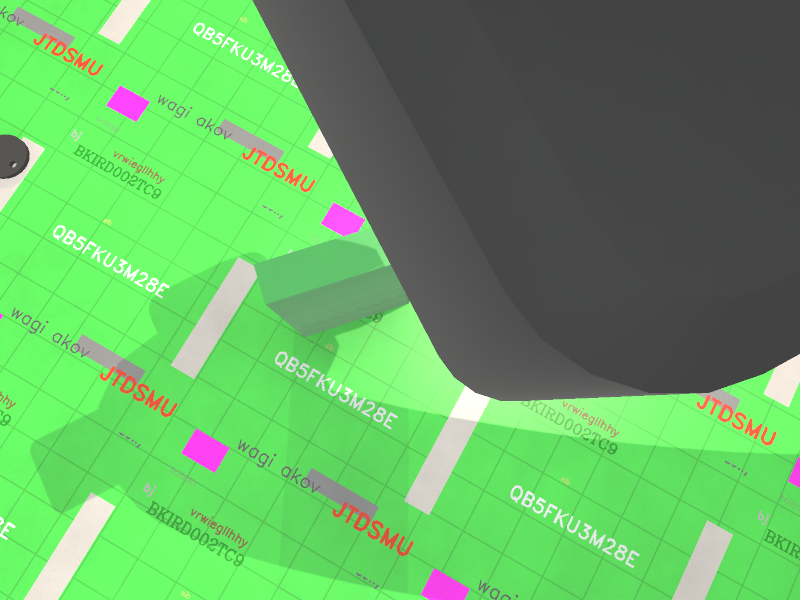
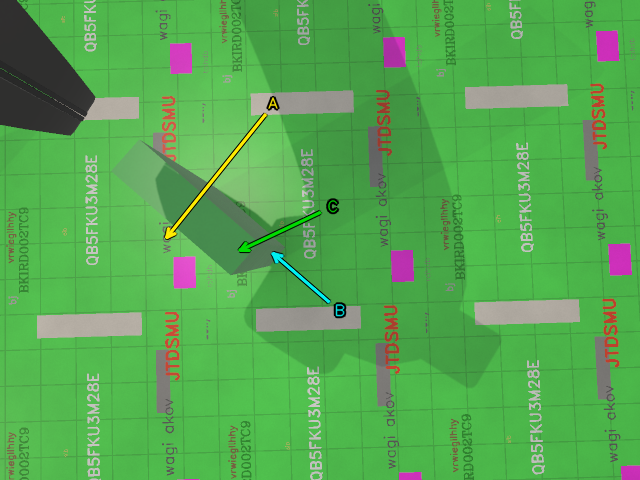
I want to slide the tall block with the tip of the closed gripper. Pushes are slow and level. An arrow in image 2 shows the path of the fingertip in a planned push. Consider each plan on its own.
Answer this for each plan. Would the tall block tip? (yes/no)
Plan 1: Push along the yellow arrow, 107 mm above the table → yes
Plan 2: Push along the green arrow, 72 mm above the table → yes
